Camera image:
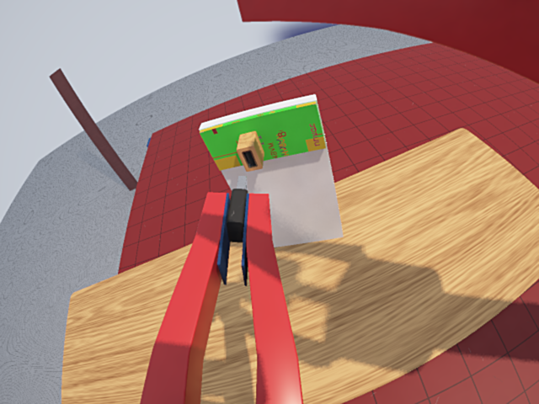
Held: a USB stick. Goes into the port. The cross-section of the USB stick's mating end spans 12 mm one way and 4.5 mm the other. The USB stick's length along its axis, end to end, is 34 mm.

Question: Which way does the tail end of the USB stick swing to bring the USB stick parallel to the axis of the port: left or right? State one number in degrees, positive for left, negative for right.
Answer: 0

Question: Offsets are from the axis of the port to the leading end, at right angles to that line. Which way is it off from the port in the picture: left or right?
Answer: Left

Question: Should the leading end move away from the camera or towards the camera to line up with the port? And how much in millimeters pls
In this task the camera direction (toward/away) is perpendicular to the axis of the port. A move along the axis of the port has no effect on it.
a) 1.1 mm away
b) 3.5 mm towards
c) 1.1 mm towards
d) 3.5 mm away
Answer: d

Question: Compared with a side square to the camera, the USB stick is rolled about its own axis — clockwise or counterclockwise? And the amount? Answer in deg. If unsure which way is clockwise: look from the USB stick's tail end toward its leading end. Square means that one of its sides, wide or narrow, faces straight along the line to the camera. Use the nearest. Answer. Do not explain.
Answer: counterclockwise, 9°

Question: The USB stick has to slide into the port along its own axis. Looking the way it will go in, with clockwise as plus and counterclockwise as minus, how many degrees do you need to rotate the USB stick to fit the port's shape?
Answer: -18°

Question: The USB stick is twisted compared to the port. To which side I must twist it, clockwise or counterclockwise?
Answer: Counterclockwise
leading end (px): (243, 183)
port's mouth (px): (249, 159)
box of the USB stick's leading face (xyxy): [238, 175, 247, 191]
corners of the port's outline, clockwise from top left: (243, 152), (250, 151), (256, 165), (249, 167)
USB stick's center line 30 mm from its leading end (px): (236, 226)
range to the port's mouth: 18.0 cm
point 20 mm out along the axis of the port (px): (246, 180)
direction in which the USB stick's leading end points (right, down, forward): [0.04, -0.73, 0.68]
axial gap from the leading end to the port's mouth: 26.6 mm
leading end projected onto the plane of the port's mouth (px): (247, 154)
